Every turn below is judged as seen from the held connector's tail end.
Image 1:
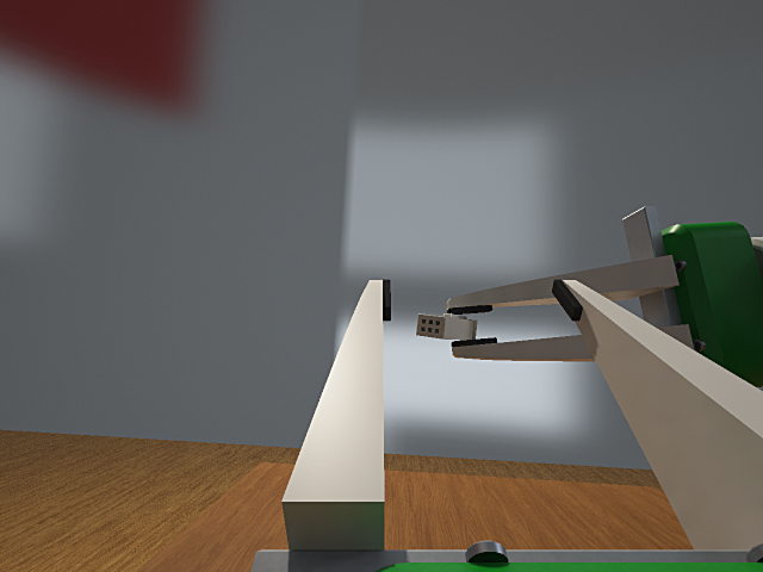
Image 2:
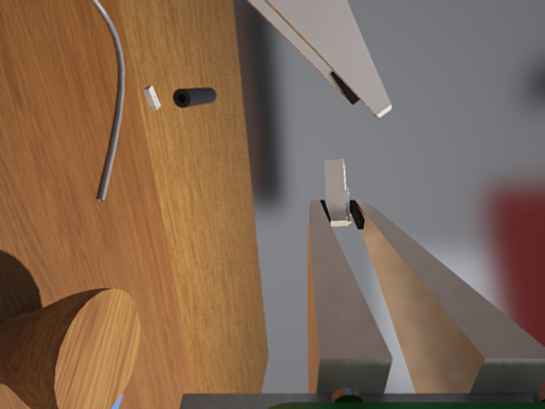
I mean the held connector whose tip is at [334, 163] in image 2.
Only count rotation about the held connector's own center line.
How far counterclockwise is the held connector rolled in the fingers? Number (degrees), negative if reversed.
15
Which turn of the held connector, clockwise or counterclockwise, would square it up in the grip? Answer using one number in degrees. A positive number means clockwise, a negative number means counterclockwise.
15
